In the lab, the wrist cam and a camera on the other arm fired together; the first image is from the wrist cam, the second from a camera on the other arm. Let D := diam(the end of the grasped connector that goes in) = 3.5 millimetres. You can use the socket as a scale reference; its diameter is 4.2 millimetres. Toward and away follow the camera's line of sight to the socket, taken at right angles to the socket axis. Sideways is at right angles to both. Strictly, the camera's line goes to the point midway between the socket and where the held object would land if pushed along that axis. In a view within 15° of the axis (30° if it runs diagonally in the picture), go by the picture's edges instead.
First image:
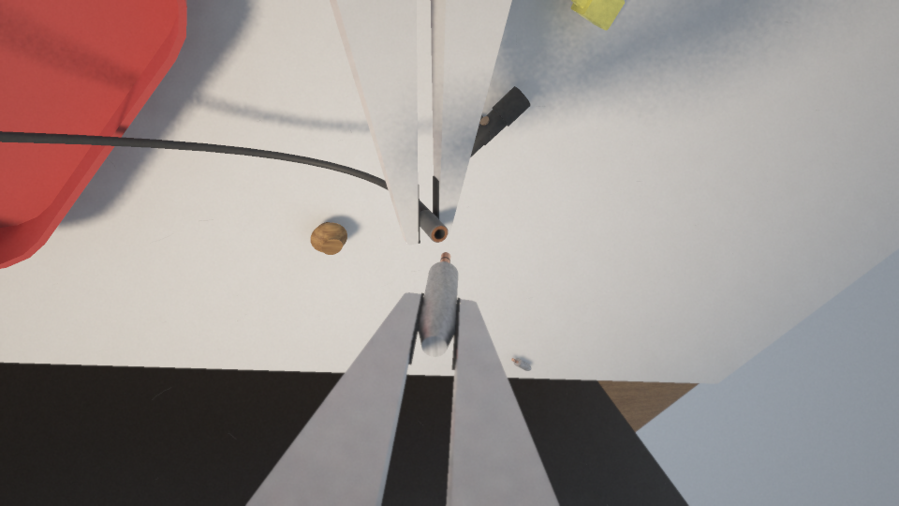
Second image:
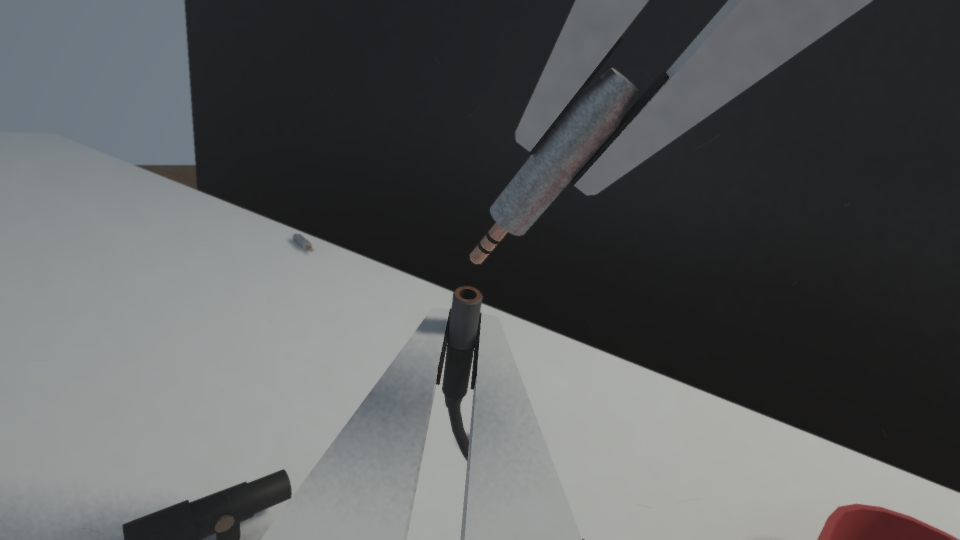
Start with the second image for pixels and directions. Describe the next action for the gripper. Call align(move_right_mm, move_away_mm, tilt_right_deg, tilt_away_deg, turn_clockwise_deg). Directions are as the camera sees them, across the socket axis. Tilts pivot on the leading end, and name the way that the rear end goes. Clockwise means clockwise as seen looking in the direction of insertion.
align(-0.4, -5.6, -26, 4, 0)
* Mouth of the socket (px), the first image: (439, 234)
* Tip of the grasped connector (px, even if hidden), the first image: (445, 255)
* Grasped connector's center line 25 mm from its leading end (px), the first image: (441, 292)
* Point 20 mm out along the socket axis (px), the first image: (463, 259)
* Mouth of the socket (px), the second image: (468, 294)
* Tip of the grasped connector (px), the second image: (474, 260)
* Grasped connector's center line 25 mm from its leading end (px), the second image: (537, 183)
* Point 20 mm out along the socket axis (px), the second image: (478, 221)
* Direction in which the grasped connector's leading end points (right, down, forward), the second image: [-0.55, 0.64, 0.54]
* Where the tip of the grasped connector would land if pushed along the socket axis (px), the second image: (471, 281)
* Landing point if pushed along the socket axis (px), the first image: (439, 247)
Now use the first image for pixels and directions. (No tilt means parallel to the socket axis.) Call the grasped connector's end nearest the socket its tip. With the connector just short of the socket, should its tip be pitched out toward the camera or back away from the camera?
Out toward the camera
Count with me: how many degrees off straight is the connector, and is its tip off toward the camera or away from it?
19 degrees, away from the camera.
